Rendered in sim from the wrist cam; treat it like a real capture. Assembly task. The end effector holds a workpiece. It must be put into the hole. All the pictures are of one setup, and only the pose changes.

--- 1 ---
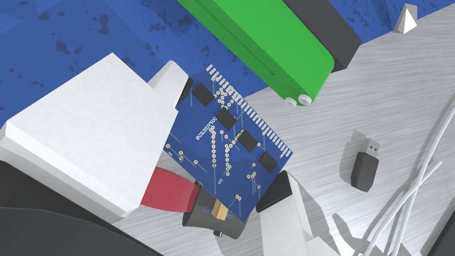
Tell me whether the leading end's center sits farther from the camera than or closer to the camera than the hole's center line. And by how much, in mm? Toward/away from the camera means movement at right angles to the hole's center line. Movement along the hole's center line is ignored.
farther, 14.8 mm

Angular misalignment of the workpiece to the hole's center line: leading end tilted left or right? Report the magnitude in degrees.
right, 7°

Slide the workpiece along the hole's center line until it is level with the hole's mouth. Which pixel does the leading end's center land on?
(270, 84)

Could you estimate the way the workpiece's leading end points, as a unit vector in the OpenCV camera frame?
[0.62, -0.71, 0.33]

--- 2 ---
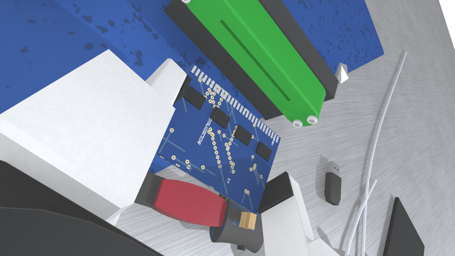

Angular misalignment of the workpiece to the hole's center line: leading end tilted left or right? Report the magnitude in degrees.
left, 4°

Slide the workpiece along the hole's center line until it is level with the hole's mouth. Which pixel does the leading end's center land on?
(262, 65)

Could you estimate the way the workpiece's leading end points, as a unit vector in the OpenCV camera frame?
[0.36, -0.82, 0.44]

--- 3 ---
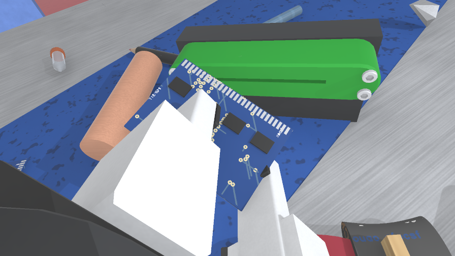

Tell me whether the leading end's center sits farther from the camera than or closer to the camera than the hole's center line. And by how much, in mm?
closer, 4.2 mm

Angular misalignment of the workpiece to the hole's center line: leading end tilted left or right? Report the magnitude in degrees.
right, 18°

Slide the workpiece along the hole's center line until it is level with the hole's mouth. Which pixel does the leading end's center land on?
(245, 68)

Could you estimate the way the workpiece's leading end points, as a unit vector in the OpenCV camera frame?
[0.57, -0.77, 0.31]

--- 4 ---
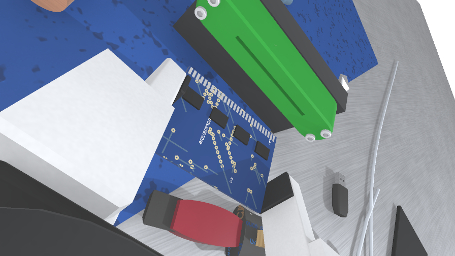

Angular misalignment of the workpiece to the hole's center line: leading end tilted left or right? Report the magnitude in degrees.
left, 7°

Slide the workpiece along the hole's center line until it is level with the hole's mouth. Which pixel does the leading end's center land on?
(254, 71)

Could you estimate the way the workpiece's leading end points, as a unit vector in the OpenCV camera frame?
[0.28, -0.80, 0.52]

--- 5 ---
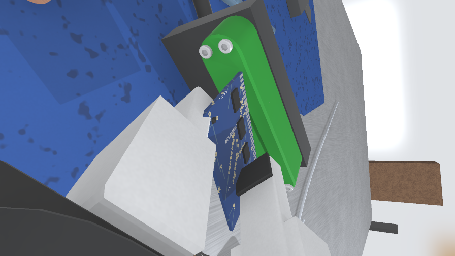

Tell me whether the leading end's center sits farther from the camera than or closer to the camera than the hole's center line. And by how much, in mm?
closer, 6.0 mm

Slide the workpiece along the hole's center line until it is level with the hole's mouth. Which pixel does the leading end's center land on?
(252, 120)

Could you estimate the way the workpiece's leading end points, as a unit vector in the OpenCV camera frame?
[0.38, -0.55, 0.74]

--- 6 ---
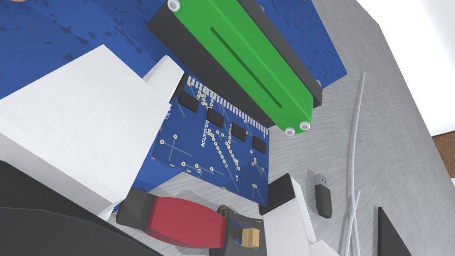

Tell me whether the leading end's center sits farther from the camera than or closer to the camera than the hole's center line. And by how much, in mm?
farther, 3.4 mm

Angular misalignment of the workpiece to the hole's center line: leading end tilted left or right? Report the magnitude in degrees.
left, 13°

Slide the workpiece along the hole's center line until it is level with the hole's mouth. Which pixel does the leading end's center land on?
(242, 74)

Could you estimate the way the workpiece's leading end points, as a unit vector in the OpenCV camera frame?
[0.11, -0.83, 0.54]

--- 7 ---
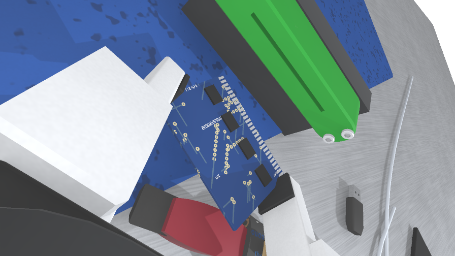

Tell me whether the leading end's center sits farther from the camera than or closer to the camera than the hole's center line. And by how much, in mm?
farther, 23.8 mm

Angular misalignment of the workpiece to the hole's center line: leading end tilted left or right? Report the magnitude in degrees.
right, 18°

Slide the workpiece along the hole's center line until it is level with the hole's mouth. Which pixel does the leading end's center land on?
(267, 98)

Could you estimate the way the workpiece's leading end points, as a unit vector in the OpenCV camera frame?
[0.62, -0.38, 0.68]

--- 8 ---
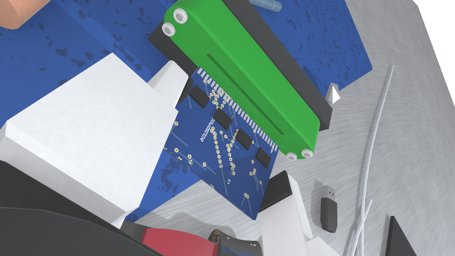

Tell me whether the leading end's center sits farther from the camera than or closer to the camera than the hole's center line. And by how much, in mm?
0.0 mm

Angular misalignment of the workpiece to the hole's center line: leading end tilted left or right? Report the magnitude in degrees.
0°

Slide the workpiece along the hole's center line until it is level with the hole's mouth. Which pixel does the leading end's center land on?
(248, 97)

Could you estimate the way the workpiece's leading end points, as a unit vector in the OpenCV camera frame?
[0.37, -0.73, 0.58]
